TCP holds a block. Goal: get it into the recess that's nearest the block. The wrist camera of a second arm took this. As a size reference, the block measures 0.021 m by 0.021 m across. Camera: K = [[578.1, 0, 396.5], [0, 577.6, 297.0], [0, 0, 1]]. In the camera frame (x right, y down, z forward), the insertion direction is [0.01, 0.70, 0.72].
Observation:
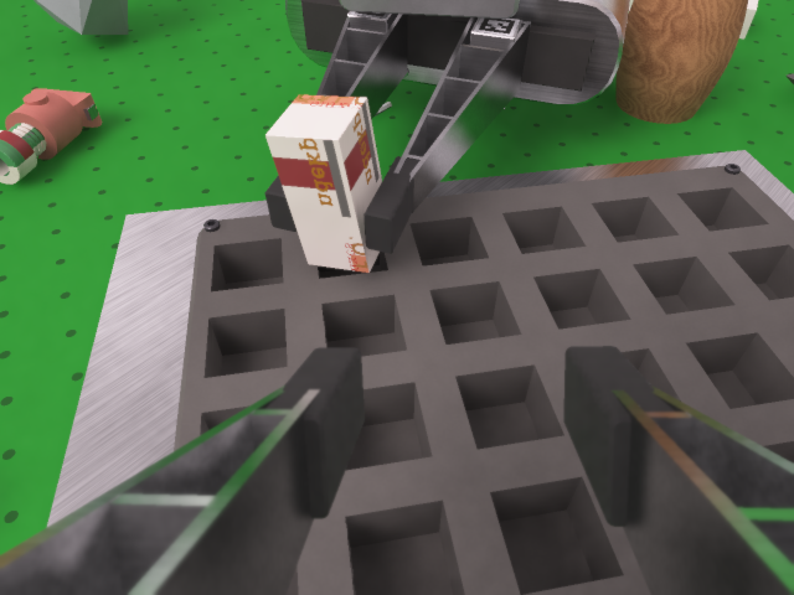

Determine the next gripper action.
Swing the block's top 7.2 degrees to the right, pivoting on its lower end. Turn it 28.1 degrees anticlockwise, as seen from its top. Move the block 2.5 mm further from the camera. Then push it straight in.

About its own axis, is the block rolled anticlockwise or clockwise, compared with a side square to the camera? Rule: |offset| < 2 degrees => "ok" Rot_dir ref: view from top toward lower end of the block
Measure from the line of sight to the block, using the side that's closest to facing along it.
clockwise

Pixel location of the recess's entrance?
(349,251)

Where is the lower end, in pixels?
(350,246)

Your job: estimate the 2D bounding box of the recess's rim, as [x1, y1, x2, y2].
[313, 227, 388, 278]

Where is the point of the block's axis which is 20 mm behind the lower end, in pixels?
(337,197)

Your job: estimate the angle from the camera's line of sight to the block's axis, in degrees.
49.7

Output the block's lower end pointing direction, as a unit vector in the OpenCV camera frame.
[0.13, 0.68, 0.72]

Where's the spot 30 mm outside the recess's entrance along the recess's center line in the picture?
(343,175)

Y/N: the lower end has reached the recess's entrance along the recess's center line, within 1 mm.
no

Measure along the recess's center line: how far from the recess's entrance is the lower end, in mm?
4.4 mm

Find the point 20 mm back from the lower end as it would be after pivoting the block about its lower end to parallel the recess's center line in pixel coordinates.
(346,196)

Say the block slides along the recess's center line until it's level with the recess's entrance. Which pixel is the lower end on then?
(351,256)
